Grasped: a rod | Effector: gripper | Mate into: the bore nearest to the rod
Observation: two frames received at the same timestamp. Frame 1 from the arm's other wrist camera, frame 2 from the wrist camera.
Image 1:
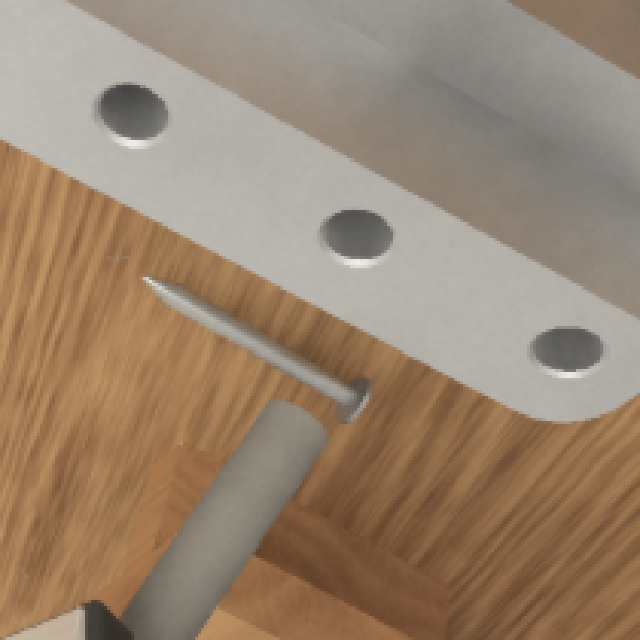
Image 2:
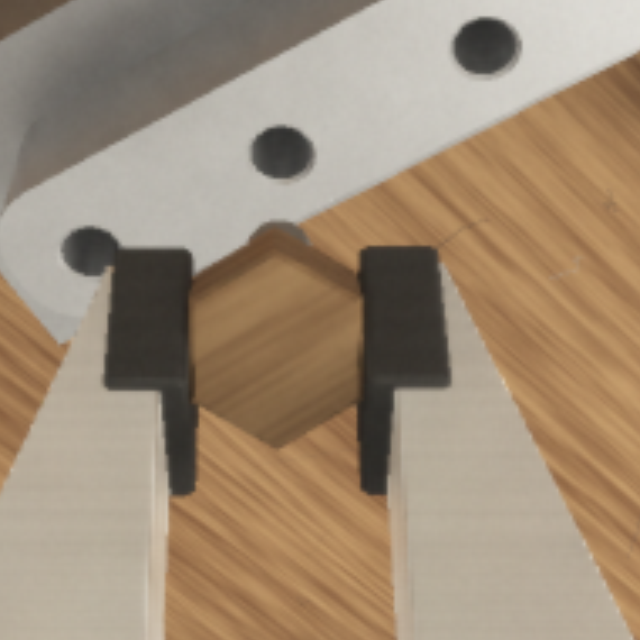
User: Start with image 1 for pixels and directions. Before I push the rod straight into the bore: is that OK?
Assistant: Not yet. Tilt the rod's rear end 21 degrees right and 15 degrees toward the camera, pivoting on its leading end. Shift the rod 2.5 mm right and 2.1 mm toward the camera. Then slide it straight in.
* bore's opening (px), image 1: (357, 238)
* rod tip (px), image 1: (297, 422)
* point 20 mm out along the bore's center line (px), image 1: (333, 364)
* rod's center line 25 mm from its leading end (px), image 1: (171, 606)
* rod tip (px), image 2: (278, 253)
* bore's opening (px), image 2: (280, 155)
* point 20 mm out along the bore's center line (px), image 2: (281, 240)
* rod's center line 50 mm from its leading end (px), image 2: (275, 346)
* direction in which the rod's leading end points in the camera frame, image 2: [0.03, 0.00, 1.00]
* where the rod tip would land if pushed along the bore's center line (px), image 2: (278, 134)
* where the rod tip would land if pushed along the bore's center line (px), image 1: (334, 247)

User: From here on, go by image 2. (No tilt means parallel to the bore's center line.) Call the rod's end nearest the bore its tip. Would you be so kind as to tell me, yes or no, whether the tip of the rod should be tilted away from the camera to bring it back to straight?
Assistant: No
